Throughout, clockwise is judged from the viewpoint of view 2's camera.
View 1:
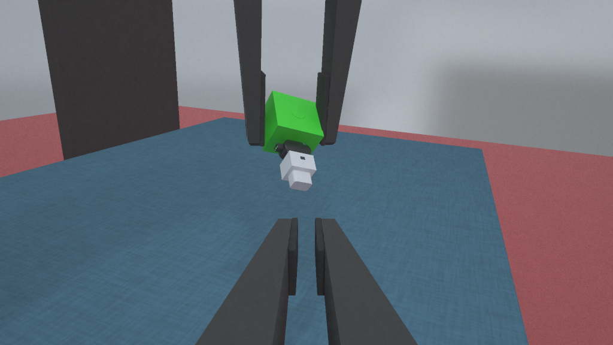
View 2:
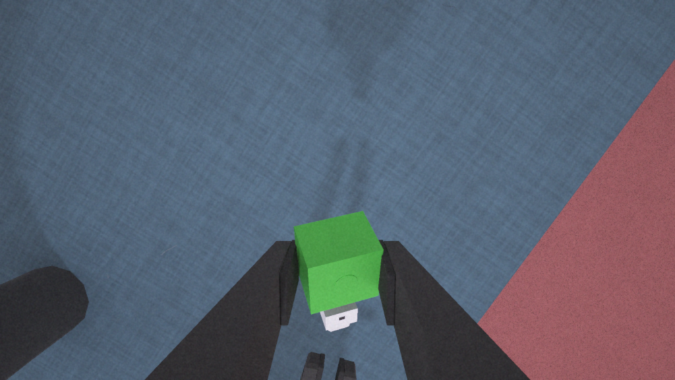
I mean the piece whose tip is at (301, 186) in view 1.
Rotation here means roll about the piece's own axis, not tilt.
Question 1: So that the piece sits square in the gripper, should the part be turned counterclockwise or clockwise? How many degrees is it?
18° clockwise

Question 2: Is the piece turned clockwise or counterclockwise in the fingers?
counterclockwise
